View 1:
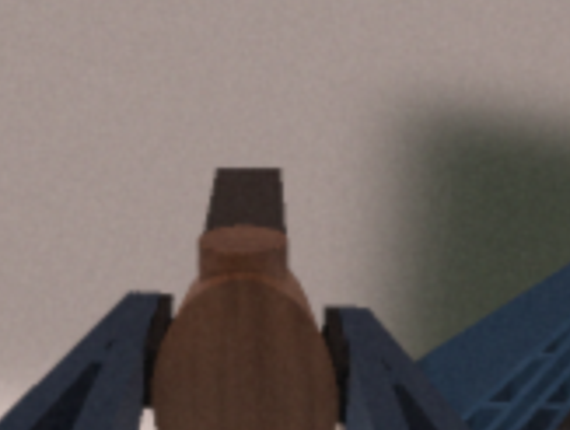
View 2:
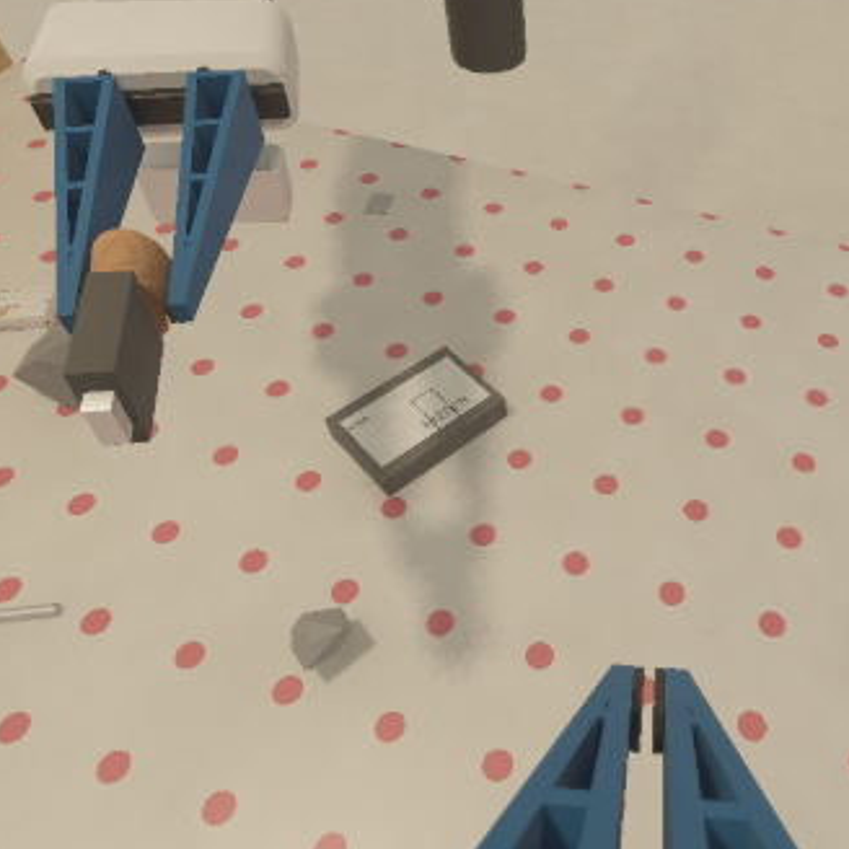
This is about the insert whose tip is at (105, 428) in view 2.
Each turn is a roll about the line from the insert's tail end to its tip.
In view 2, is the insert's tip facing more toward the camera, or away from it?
Toward
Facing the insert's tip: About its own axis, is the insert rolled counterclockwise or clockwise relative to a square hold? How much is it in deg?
Clockwise, 4 deg
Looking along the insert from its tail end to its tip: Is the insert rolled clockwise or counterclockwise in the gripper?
Counterclockwise
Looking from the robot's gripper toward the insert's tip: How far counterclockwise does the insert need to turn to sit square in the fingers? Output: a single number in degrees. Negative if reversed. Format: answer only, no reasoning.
-4
